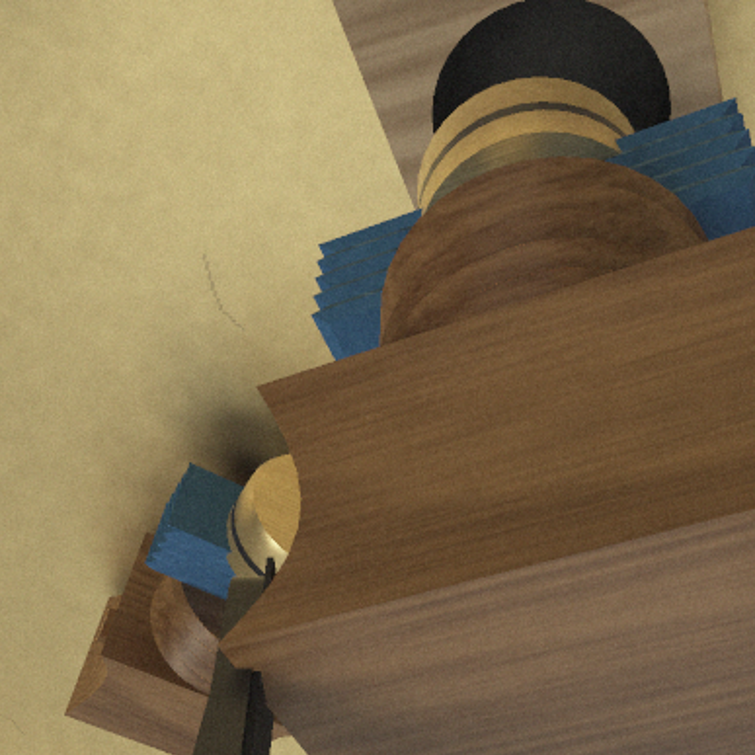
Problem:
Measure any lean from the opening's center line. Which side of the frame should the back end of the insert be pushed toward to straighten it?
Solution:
Left

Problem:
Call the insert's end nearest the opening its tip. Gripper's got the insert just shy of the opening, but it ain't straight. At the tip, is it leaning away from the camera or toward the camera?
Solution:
Away

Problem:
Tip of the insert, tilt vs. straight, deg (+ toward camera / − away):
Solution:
-3°

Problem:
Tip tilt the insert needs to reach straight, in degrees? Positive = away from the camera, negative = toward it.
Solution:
-3°

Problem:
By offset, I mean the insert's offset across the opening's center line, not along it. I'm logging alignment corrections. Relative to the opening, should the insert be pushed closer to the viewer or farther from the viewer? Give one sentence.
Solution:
It should be pushed farther from the viewer.

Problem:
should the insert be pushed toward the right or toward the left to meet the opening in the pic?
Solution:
toward the right

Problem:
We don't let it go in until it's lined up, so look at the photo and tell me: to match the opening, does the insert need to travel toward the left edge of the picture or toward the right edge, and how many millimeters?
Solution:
Toward the right edge, 1.9 mm
